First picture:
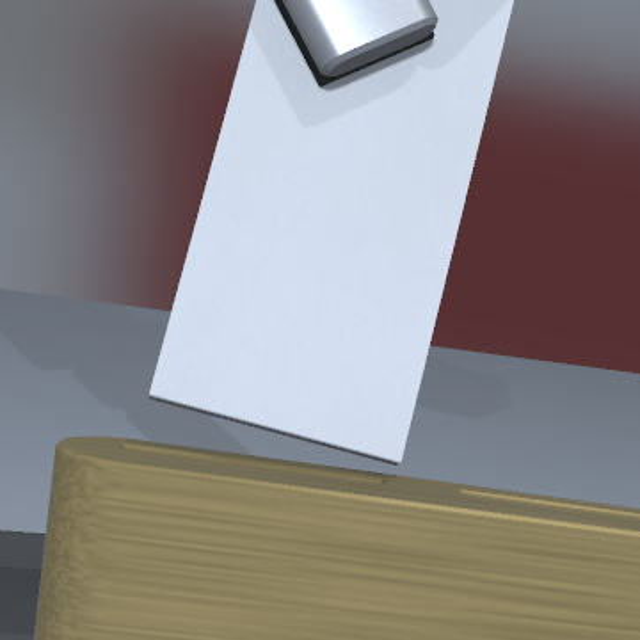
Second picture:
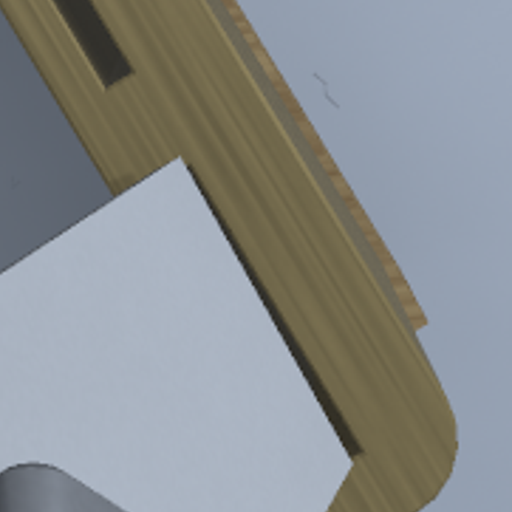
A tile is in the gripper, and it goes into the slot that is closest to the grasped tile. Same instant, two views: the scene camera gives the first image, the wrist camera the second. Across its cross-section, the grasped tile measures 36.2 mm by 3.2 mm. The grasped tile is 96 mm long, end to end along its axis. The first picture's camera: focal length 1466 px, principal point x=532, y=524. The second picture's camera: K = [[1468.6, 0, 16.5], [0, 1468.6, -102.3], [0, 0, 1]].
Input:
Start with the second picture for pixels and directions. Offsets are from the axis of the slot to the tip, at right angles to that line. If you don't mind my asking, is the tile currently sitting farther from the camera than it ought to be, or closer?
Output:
closer
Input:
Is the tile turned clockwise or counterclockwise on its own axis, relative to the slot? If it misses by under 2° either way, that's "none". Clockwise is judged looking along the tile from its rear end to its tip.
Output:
none
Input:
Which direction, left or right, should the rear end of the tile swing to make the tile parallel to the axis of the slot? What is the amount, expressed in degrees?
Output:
Right, 19°
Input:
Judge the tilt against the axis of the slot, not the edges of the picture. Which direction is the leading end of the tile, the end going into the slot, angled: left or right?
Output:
right
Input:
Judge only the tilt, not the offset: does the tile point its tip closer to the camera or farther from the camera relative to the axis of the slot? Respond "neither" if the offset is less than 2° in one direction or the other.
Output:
neither
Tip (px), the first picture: x=276, y=431
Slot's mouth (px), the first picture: x=255, y=464
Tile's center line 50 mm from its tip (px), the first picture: x=360, y=106
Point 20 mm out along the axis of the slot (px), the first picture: x=275, y=324
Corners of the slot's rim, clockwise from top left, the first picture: x=124, y=443, x=381, y=479, x=384, y=483, x=122, y=448
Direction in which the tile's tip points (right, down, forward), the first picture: [-0.22, 0.96, -0.14]
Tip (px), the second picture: x=252, y=312
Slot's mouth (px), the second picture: x=261, y=316
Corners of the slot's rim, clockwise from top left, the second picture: x=161, y=182, x=188, y=166, x=362, y=453, x=334, y=469
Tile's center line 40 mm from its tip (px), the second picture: x=111, y=464
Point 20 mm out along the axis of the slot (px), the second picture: x=270, y=377
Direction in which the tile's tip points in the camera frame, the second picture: [0.44, -0.06, 0.90]
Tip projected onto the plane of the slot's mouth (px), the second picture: x=251, y=299
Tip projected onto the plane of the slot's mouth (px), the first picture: x=271, y=466
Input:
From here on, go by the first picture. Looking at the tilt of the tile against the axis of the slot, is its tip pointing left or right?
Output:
Left
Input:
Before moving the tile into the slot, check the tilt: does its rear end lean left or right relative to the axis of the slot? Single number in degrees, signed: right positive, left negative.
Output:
6
